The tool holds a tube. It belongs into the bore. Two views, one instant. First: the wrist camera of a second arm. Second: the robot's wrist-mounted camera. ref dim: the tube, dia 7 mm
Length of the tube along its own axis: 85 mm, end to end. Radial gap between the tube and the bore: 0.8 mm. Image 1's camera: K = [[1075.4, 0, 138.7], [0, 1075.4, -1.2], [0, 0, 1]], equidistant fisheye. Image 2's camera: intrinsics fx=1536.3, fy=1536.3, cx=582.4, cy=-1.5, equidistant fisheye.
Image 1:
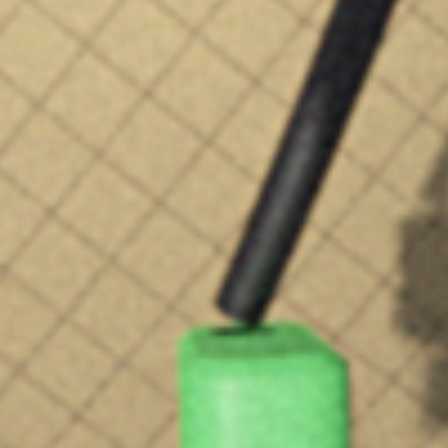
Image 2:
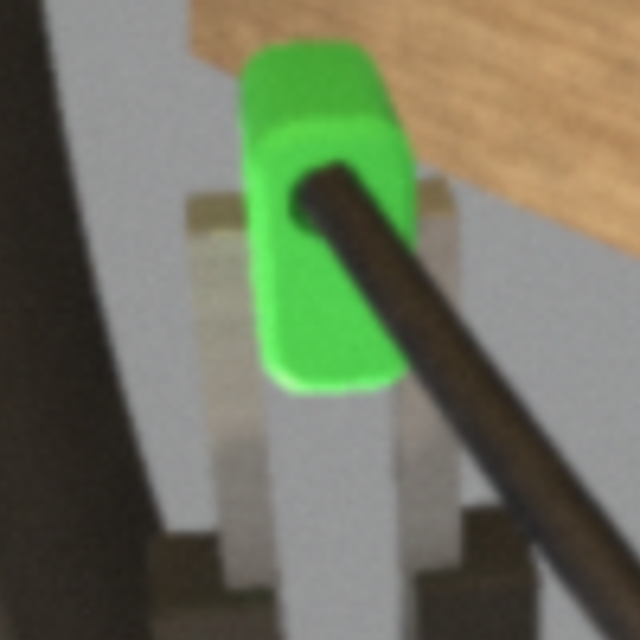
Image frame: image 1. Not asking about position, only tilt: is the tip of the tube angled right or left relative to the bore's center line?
Left
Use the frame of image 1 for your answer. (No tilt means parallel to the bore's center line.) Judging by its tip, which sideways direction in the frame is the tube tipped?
Left
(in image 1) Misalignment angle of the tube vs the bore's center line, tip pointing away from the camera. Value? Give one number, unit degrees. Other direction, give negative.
23
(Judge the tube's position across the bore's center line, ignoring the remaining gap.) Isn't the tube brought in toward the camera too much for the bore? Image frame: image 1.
No
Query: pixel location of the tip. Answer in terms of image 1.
(239, 310)
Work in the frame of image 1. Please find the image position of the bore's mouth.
(242, 330)
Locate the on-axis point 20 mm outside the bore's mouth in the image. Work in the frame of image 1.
(235, 168)
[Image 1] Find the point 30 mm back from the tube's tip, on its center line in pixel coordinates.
(329, 94)
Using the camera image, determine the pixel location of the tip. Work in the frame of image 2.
(326, 186)
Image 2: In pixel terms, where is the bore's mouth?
(326, 202)
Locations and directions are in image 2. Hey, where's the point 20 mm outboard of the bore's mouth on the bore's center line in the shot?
(346, 281)
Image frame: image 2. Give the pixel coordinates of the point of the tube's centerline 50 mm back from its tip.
(589, 555)
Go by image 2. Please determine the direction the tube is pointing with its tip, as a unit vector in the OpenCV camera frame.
[-0.54, -0.57, 0.61]
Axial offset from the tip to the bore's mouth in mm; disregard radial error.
2.2 mm
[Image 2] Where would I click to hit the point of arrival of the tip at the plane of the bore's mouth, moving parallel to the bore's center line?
(324, 178)
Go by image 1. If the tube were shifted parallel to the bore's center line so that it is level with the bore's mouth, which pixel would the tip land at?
(239, 327)
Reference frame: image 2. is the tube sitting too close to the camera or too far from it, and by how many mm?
too close to the camera, 2.7 mm
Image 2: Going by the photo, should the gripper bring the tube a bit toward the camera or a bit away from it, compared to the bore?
A bit away from the camera, 2.7 mm.
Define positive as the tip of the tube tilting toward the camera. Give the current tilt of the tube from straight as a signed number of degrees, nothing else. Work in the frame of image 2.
28
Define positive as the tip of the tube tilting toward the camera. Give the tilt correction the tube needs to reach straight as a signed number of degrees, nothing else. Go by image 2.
-28
